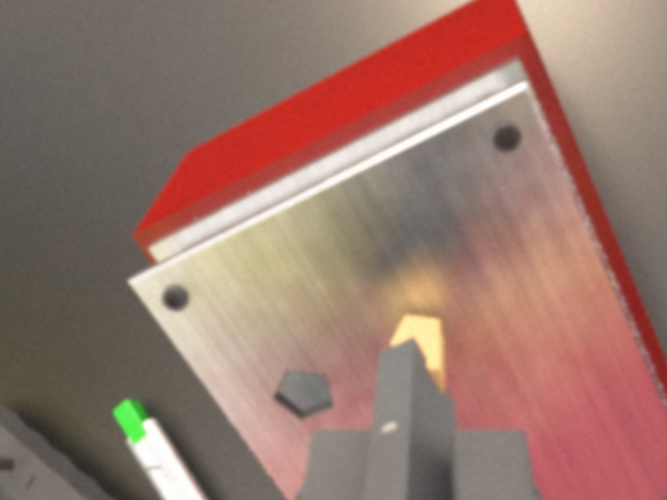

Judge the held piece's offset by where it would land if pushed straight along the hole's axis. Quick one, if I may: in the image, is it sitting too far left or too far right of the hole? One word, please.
right

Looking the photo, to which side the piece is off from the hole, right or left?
Right

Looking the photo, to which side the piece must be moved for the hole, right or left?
Left

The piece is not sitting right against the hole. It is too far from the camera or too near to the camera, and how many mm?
Too near to the camera, by 14.6 mm.

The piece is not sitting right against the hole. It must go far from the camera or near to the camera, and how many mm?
Far from the camera, by 14.6 mm.

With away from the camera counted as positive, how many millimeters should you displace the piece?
14.6 mm
